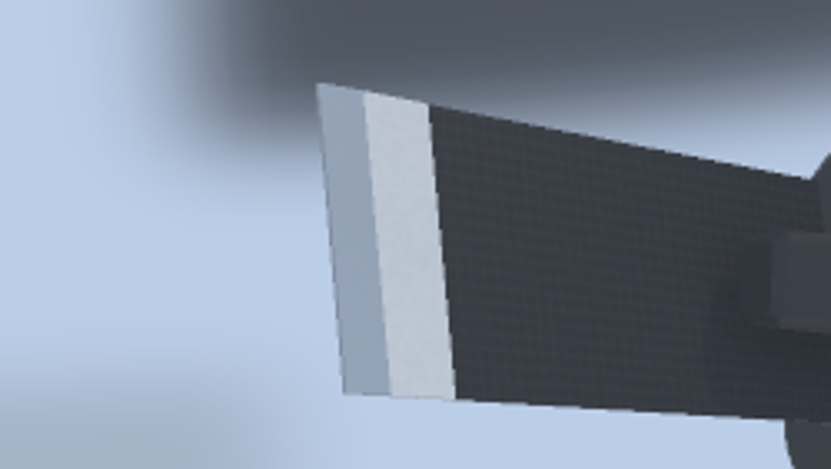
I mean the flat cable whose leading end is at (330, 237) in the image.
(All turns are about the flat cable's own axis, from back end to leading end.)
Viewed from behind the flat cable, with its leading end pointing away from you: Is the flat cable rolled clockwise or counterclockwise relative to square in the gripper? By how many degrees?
15 deg clockwise
